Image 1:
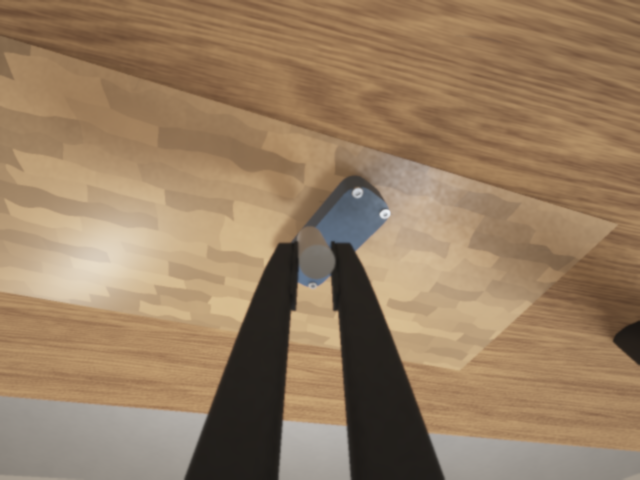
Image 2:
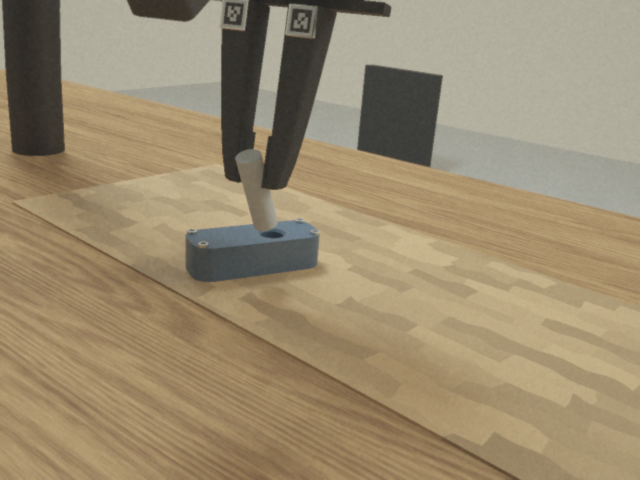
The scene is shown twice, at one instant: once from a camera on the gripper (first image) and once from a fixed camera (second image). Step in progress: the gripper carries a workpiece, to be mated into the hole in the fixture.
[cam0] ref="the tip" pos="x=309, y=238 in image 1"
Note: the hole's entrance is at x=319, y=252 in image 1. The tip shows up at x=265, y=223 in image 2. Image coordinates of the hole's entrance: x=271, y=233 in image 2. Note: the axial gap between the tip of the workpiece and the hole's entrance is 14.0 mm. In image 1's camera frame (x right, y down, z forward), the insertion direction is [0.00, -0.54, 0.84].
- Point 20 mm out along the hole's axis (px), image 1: x=320, y=270
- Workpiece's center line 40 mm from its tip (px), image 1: x=315, y=256
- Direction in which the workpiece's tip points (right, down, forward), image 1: [-0.08, -0.21, 0.97]
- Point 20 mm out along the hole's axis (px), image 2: x=273, y=204
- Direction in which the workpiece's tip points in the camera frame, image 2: [0.16, 0.79, 0.60]
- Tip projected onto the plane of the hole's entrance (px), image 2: x=264, y=244
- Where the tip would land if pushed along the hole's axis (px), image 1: x=310, y=227
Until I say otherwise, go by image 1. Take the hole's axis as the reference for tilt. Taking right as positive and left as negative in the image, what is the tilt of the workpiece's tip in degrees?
-5°
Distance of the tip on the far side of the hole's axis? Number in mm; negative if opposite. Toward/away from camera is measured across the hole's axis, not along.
-21
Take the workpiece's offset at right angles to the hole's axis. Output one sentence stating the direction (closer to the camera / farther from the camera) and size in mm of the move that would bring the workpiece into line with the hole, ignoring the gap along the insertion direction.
Move it 21 mm farther from the camera.
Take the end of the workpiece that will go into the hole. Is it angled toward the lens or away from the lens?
Away from the lens
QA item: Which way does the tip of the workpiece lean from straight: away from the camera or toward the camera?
The tip leans 20° away from the camera.
